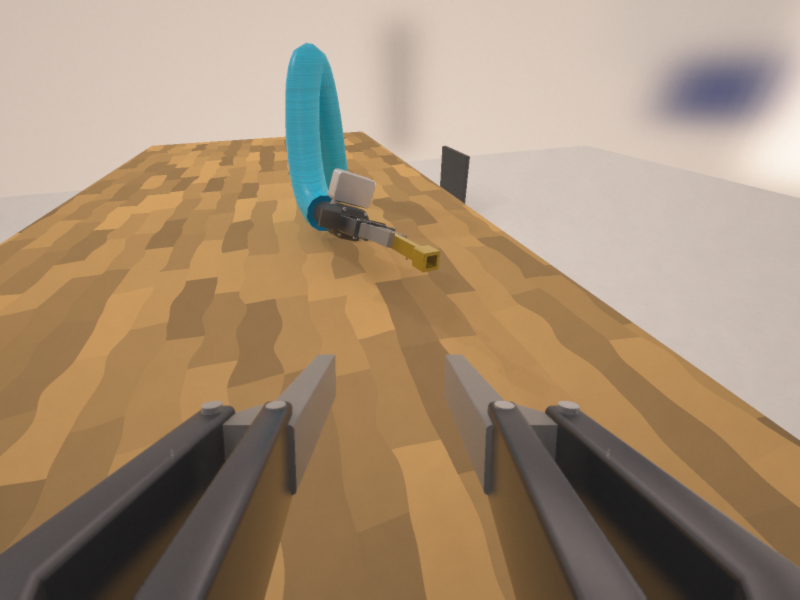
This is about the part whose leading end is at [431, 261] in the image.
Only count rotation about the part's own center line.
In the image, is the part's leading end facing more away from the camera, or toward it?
toward

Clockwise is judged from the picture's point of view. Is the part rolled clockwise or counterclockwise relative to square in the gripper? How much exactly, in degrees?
17 degrees counterclockwise

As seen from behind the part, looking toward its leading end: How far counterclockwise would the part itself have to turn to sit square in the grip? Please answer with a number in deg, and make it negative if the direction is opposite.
17
